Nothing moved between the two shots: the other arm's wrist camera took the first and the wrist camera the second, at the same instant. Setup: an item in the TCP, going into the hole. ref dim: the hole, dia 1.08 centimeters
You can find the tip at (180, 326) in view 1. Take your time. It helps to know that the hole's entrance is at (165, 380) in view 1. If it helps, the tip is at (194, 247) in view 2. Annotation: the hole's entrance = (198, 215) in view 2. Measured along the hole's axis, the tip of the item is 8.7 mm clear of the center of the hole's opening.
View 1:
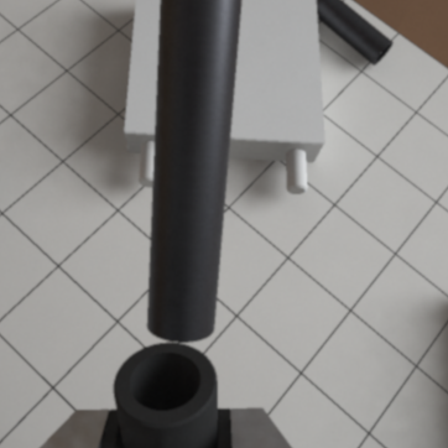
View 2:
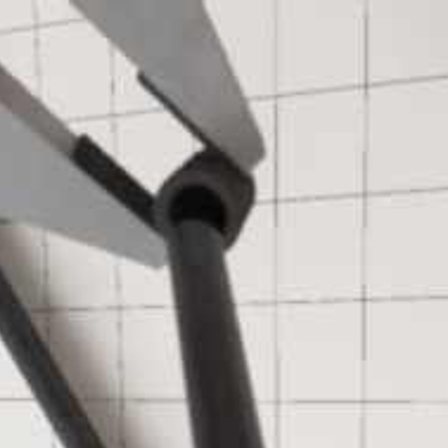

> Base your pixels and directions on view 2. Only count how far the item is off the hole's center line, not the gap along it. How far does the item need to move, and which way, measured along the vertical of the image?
3.8 mm toward the top

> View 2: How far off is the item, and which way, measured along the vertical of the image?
3.8 mm toward the bottom
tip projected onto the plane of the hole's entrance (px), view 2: (201, 237)
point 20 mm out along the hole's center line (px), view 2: (182, 237)
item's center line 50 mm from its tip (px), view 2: (225, 426)
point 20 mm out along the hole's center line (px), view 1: (155, 280)
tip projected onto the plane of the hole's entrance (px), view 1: (183, 364)
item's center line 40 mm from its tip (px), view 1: (199, 31)

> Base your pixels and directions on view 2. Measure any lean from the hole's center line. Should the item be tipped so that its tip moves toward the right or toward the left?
Its tip should move toward the right.

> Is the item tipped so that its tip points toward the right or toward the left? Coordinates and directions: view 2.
Its tip points toward the left.

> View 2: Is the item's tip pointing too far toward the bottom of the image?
No

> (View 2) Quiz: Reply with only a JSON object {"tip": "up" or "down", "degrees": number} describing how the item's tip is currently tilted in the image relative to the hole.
{"tip": "up", "degrees": 18}
